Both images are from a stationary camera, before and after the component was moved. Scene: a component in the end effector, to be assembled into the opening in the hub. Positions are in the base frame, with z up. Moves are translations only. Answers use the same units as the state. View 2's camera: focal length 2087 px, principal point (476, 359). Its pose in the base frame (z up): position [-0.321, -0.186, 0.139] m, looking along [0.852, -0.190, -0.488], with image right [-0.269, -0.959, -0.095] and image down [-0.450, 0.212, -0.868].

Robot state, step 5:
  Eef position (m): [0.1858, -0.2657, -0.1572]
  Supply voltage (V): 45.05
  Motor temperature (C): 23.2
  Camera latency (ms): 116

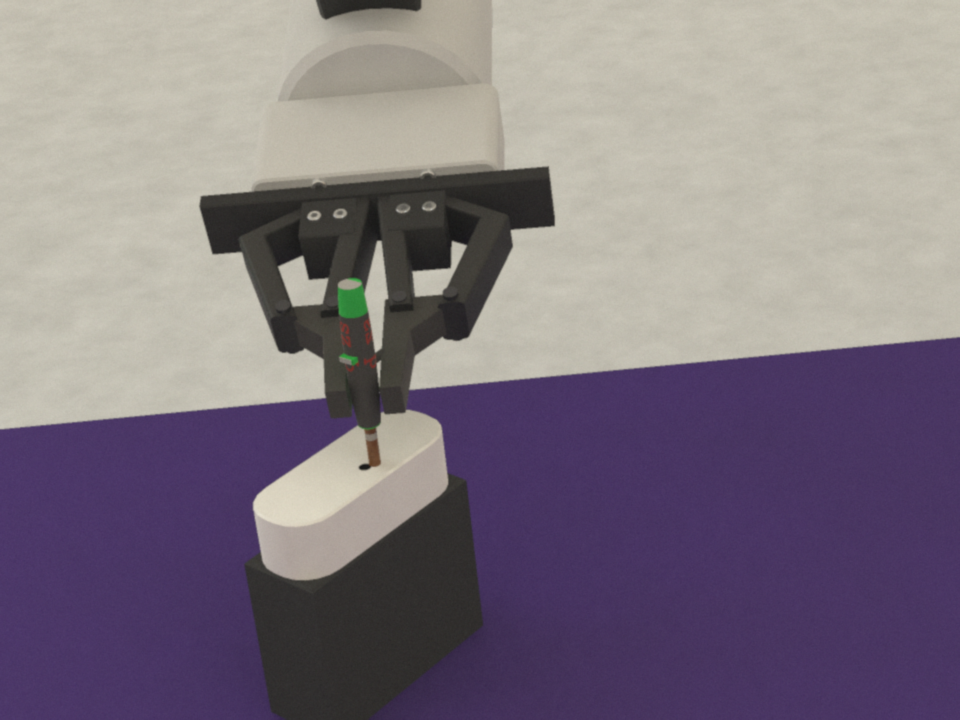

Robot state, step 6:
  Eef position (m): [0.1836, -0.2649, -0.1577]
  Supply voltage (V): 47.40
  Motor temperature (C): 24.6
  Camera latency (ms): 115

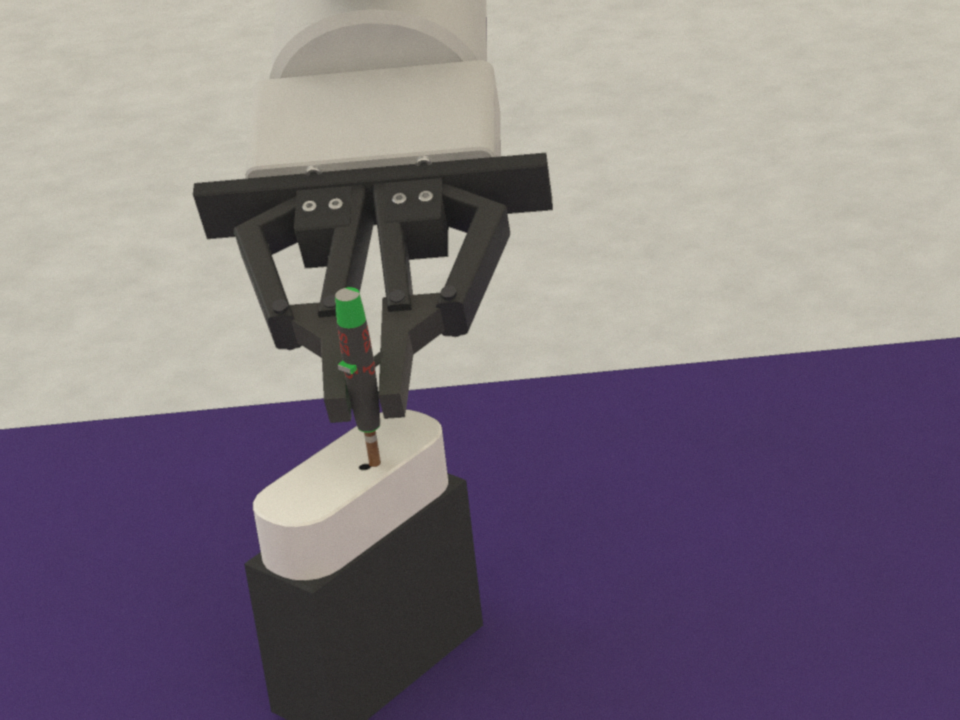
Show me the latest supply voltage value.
47.40 V
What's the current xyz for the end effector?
[0.1836, -0.2649, -0.1577]
